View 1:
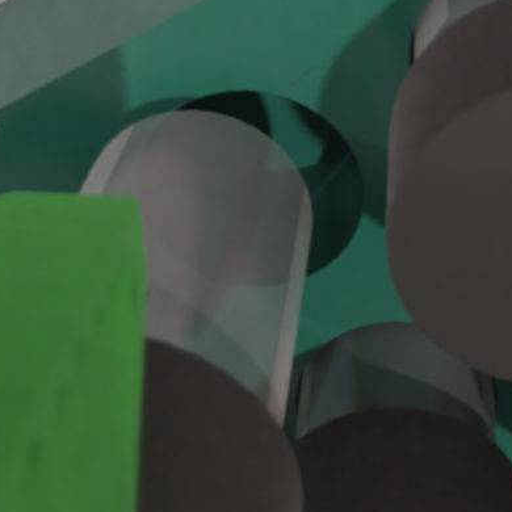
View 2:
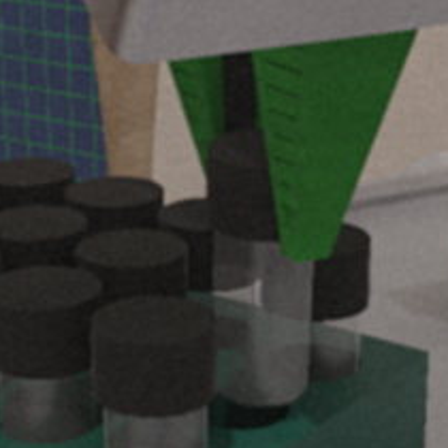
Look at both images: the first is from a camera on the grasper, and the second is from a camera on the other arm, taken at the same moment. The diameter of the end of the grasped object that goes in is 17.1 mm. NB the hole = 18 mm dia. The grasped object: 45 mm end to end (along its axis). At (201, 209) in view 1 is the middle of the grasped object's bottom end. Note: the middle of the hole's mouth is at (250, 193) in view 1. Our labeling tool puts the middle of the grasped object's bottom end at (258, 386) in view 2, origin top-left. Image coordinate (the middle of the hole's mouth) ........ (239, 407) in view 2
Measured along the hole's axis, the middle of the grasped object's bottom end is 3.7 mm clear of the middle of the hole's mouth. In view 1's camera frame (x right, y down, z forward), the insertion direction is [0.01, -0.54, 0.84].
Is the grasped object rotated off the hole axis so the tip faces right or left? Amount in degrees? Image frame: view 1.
Right, 1 deg

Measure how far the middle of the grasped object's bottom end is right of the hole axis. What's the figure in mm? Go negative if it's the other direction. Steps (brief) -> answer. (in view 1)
Tip at (201, 209), hole at (250, 193)
Gap along the axis ≈ 3.7 mm
Pushed straight in, it lands at (208, 184)
Its miss has a component of 43.7 px left
Scale that way ≈ 12.77 px/mm
Offset = 43.7 / 12.77 = 3.4 mm
So: -3.4

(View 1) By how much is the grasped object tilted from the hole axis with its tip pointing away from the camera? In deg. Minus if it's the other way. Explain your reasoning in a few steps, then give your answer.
If it were straight, the grasped object would be seen about 32° from end-on
It's seen about 29° from end-on
Its tail end leans 32 - 29 = 3° closer to the camera, so its tip points farther from the camera
So: +3
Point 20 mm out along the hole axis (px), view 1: (217, 346)
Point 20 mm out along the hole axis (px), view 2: (239, 304)
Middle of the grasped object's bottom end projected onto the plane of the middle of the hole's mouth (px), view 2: (258, 405)
